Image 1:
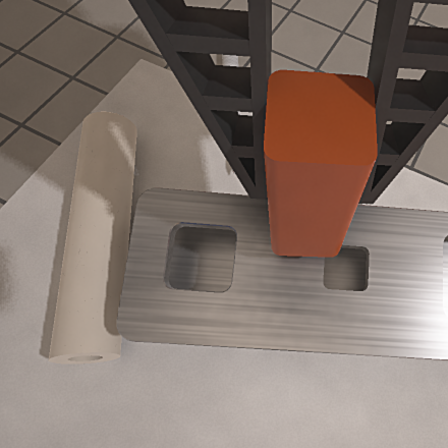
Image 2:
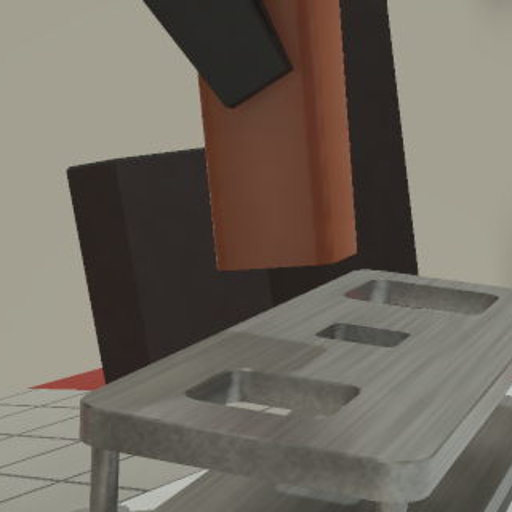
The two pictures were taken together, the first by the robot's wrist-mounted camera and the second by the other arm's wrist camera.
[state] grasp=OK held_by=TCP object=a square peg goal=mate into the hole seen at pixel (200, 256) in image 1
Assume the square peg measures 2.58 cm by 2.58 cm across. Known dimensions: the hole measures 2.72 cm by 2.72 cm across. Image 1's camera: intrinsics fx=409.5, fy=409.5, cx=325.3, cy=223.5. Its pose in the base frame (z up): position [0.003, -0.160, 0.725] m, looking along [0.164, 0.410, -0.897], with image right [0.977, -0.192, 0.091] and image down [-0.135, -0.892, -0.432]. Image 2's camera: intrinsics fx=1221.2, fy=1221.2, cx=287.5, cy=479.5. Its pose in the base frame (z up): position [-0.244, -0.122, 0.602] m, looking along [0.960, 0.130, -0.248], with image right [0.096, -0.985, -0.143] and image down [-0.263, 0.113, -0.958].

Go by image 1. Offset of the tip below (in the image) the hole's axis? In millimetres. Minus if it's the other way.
-10.7
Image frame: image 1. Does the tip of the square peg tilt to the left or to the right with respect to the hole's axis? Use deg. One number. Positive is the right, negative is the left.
-1
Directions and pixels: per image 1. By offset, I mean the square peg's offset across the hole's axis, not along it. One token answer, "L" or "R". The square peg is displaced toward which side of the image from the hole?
R
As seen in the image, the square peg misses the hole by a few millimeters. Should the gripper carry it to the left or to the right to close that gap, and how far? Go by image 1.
To the left, 43.0 mm
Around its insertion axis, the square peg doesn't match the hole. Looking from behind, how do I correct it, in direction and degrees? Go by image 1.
Clockwise by 3°
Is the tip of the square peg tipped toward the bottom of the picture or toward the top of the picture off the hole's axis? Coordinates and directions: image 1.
down
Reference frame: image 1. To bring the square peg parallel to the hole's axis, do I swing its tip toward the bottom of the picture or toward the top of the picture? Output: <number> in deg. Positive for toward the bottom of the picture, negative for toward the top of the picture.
-10
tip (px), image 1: (306, 224)
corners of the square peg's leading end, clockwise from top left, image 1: (274, 192), (339, 196), (339, 257), (270, 255)
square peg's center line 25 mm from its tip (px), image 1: (310, 195)
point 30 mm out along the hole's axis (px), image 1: (181, 245)
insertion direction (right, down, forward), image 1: [-0.08, 0.21, 0.97]
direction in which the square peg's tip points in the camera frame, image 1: [-0.10, 0.38, 0.92]
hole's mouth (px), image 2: (275, 391)
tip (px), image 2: (288, 261)
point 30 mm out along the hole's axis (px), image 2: (288, 229)
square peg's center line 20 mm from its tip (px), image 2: (280, 165)
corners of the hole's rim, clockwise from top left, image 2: (179, 396), (234, 366), (365, 387), (322, 421)
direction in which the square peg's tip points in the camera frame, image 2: [0.09, 0.96, 0.26]
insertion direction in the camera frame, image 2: [-0.08, 0.94, 0.32]
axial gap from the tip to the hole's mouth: 17.6 mm
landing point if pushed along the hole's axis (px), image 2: (282, 340)
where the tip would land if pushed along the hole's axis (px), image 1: (305, 233)
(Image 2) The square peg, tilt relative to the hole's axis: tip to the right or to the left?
right
